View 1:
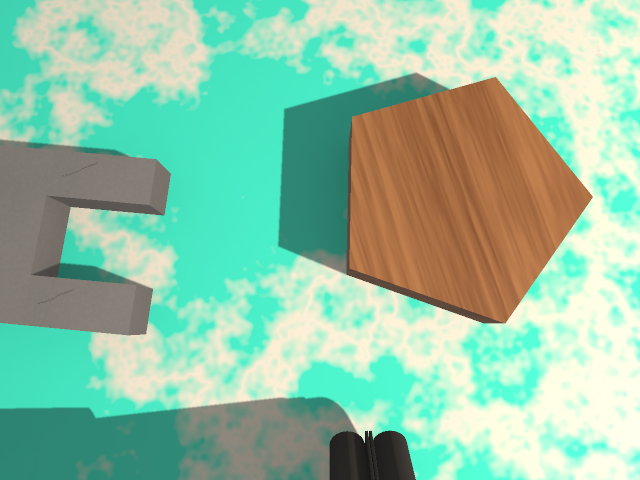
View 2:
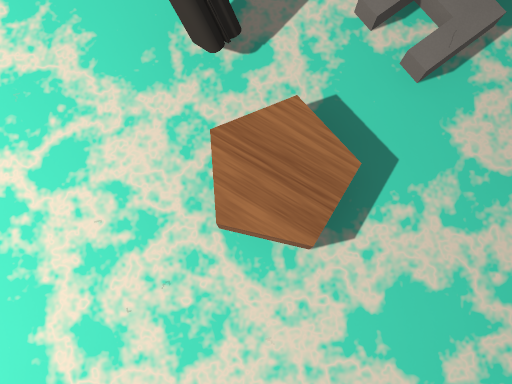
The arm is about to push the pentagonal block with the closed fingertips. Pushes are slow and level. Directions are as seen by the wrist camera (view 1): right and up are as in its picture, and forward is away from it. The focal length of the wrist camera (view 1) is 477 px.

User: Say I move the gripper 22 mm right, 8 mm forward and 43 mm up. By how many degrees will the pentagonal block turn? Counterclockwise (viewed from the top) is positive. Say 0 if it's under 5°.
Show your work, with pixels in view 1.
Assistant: The push goes from [367, 466] to [455, 272].
In view 1, it goes mostly up.
The center of mass is at [450, 200].
The push's line passes right of the center of mass.
Pushing up, right of the center of mass, turns it counterclockwise.
Answer: 15
